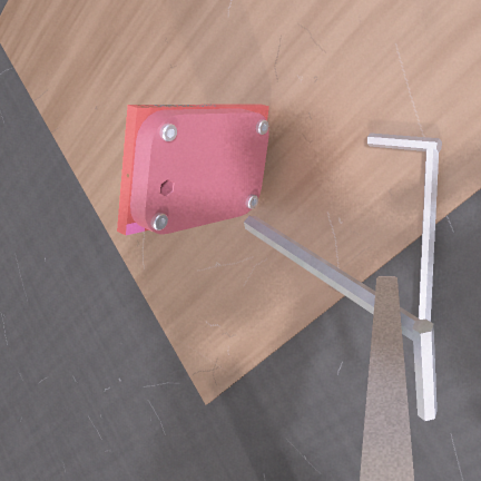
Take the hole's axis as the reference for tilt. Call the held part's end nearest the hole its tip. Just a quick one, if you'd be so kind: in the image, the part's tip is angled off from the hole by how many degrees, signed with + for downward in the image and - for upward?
-7°
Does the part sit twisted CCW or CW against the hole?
It sits twisted 21° CCW.
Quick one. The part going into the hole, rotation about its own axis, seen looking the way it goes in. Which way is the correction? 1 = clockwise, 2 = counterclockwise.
1
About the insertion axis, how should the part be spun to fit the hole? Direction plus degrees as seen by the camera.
CW 21°
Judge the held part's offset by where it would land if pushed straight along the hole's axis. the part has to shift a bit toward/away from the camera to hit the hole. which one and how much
away, 0.7 mm
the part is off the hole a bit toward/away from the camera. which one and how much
toward, 0.7 mm
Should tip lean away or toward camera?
toward
